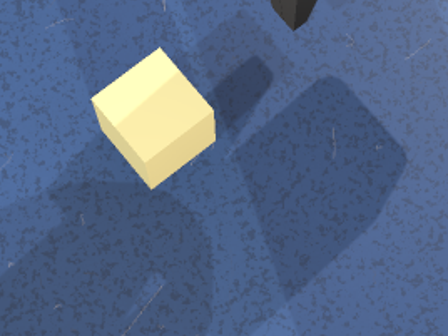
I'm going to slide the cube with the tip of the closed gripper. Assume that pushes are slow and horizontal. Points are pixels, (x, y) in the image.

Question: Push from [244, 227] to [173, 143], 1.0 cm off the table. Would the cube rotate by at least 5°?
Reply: No
